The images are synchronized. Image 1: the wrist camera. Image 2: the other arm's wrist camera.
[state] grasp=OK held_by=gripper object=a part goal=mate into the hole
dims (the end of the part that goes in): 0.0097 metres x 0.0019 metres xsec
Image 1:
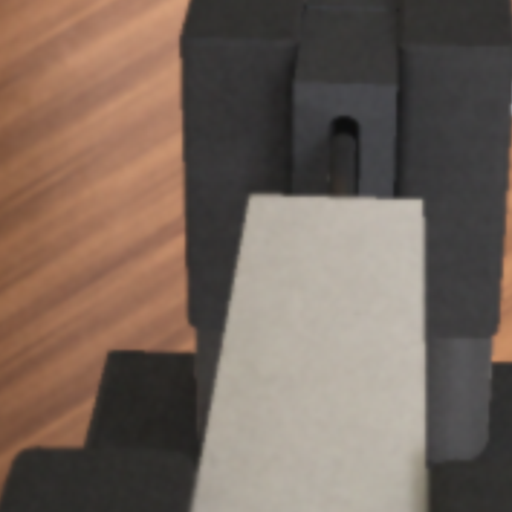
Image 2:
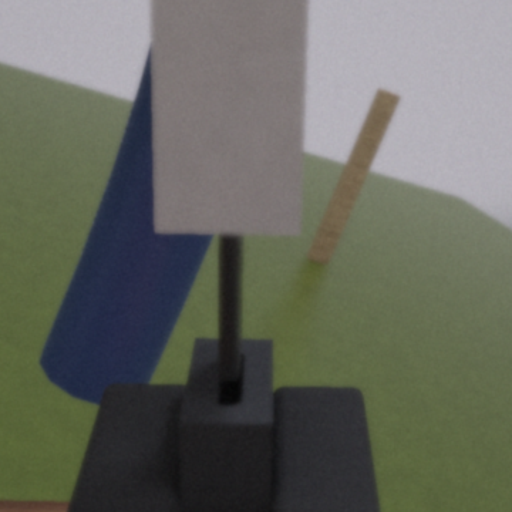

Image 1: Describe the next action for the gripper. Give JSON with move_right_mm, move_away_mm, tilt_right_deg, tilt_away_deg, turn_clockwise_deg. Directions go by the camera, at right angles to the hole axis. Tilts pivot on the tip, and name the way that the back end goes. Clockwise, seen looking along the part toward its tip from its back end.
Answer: {"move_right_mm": 0.0, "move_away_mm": 0.0, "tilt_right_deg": 0, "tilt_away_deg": 0, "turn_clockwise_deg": 0}
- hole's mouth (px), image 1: [343, 172]
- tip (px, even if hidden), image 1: [342, 185]
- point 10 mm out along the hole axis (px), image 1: [338, 229]
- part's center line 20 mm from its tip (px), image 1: [332, 311]
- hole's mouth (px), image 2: [230, 377]
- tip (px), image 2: [230, 356]
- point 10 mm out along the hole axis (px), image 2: [231, 284]
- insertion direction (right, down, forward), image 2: [-0.03, 0.96, 0.29]
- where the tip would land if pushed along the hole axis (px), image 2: [230, 377]
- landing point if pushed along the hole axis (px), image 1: [343, 172]
